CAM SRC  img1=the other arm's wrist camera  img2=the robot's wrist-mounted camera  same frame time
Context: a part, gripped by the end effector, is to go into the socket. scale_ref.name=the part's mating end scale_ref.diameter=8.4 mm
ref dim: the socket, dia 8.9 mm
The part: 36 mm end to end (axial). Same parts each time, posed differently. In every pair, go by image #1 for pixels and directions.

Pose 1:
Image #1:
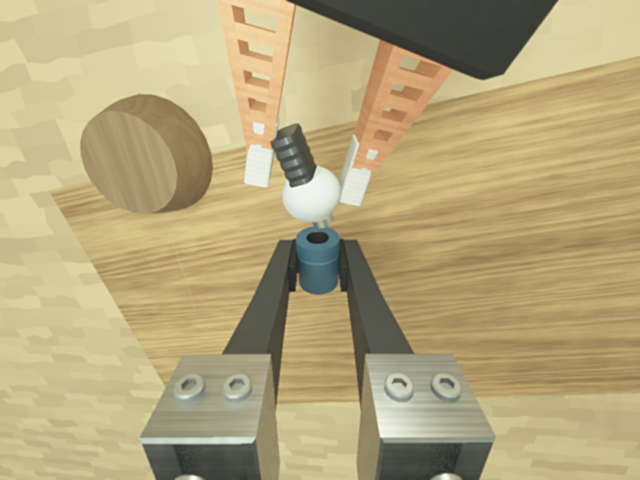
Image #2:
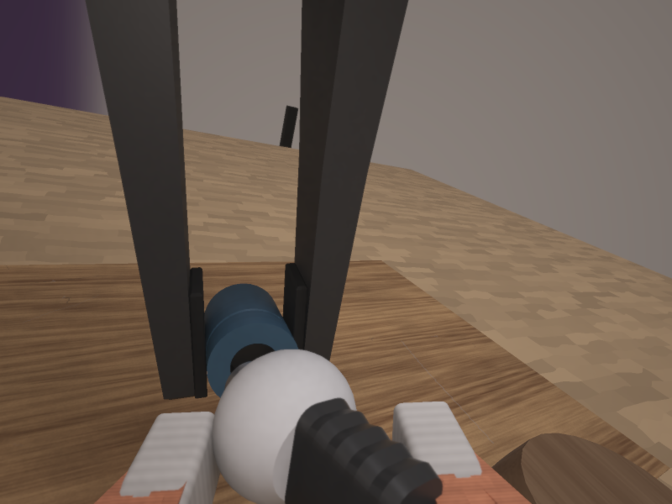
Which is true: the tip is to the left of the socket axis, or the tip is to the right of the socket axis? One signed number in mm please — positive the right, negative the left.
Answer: 2.5
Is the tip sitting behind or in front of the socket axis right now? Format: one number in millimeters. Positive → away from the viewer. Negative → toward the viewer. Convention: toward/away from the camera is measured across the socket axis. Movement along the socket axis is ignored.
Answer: -1.6
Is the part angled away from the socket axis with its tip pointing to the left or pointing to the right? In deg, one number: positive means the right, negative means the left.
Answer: 20

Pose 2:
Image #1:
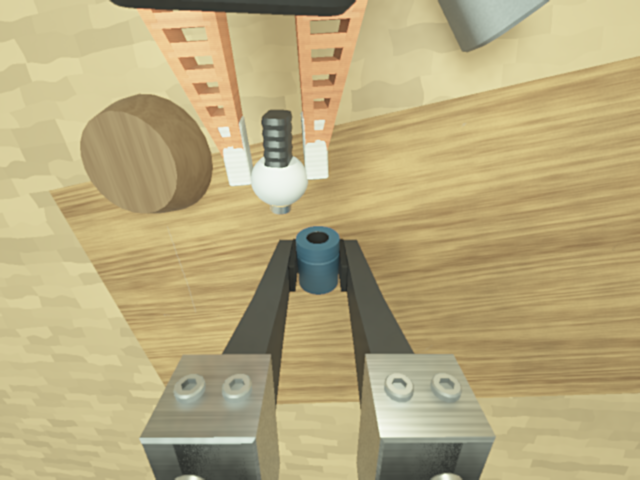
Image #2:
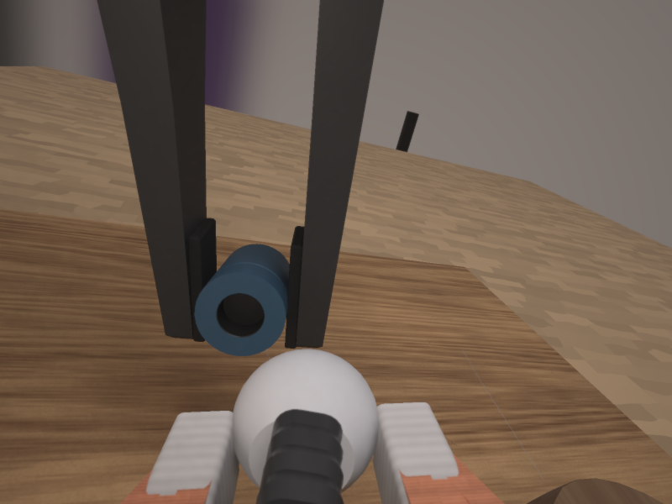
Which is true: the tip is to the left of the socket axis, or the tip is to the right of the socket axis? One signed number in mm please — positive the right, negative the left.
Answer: -13.8
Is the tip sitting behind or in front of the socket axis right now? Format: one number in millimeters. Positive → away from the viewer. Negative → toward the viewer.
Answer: 6.9
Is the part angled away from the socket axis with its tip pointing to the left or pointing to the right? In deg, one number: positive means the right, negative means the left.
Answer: -3
